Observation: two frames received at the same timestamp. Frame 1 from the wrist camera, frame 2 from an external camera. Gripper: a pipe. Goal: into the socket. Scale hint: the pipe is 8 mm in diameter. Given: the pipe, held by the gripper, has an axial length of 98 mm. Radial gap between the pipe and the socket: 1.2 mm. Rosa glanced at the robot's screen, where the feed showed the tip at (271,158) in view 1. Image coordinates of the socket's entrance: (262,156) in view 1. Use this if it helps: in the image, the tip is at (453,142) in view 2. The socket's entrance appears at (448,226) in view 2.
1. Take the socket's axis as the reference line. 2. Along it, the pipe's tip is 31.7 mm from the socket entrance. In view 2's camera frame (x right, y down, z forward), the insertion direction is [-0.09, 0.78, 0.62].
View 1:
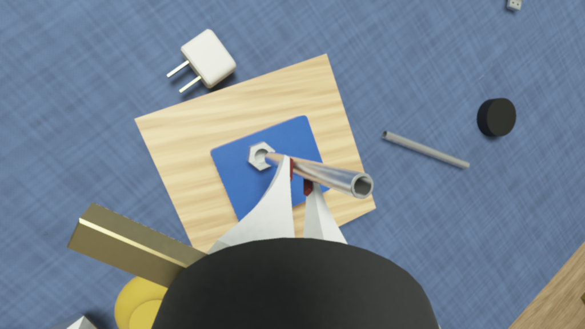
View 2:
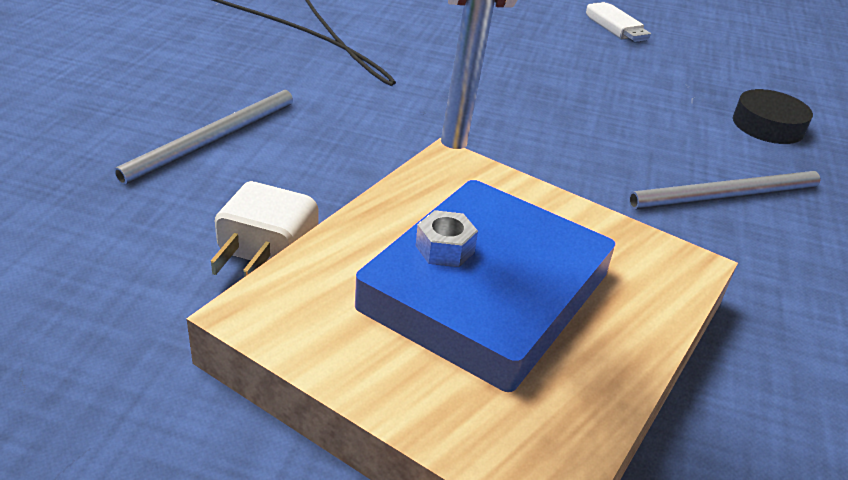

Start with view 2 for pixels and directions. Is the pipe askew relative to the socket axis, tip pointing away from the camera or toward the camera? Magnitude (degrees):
Toward, 1 degree
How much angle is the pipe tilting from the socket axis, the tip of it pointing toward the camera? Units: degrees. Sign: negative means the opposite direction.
+1
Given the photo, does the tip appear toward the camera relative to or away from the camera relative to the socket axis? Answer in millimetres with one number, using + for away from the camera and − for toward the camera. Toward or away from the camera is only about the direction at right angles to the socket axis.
-0.3
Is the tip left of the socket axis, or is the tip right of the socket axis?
Left
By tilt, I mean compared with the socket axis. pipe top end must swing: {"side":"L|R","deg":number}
{"side":"L","deg":3}
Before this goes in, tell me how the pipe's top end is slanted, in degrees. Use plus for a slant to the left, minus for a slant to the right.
-3°
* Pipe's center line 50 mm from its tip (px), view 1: (303,168)
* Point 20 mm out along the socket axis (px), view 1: (269,158)
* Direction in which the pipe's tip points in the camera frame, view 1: [-0.35, -0.11, 0.93]
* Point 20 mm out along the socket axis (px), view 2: (454,174)
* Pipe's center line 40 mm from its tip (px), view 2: (477,12)
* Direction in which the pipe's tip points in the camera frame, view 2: [-0.13, 0.79, 0.60]
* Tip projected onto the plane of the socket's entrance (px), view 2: (443,226)
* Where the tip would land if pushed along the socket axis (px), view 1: (260,155)
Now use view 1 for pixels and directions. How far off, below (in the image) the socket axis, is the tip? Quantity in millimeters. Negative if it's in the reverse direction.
-0.8
